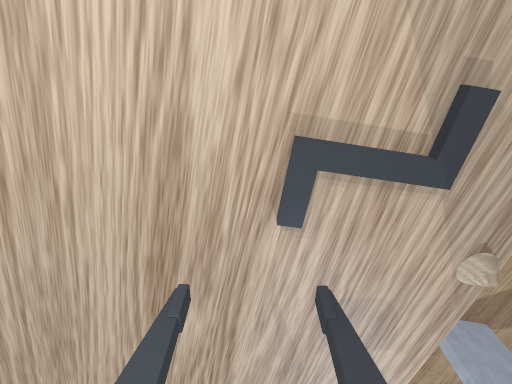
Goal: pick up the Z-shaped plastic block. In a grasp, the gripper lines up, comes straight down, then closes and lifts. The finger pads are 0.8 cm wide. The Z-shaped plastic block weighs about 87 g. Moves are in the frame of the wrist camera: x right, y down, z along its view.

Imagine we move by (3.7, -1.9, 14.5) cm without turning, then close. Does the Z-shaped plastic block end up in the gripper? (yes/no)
yes

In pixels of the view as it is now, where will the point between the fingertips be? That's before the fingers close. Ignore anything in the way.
(290, 220)

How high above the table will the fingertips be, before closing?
0.9 cm
